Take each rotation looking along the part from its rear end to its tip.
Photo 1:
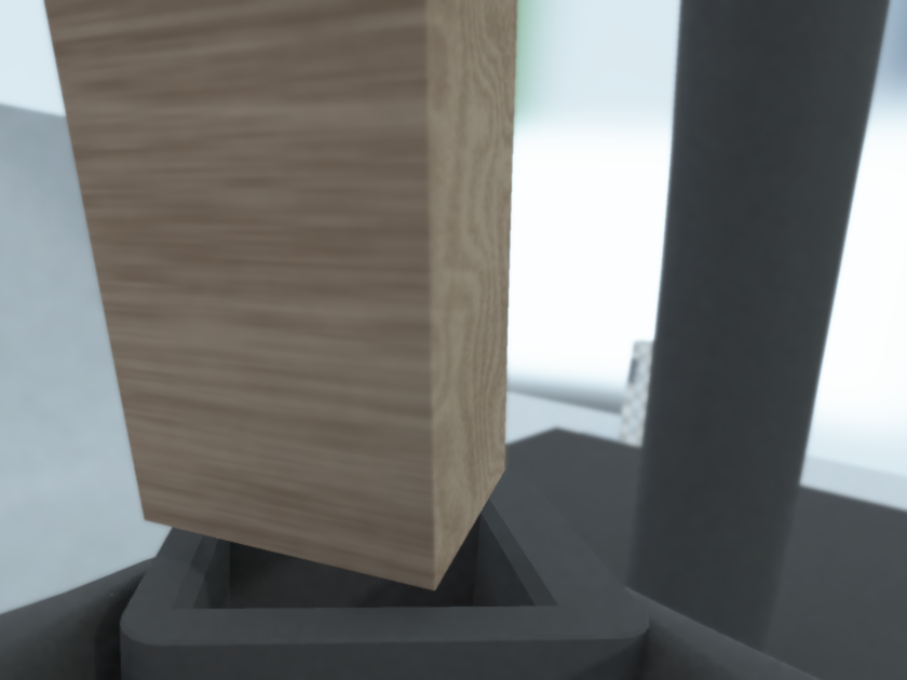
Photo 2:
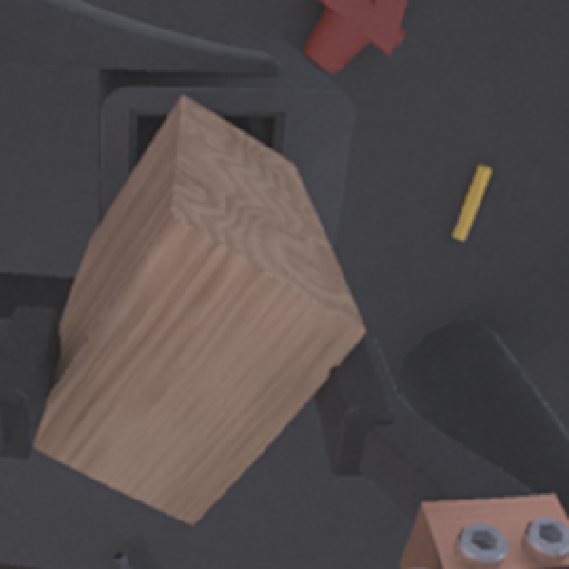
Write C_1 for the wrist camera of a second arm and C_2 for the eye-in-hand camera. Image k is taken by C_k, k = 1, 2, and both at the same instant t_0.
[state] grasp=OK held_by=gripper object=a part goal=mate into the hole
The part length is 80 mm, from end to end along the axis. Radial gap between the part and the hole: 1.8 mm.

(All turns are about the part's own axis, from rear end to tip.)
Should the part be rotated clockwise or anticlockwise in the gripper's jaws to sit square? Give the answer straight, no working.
Anticlockwise
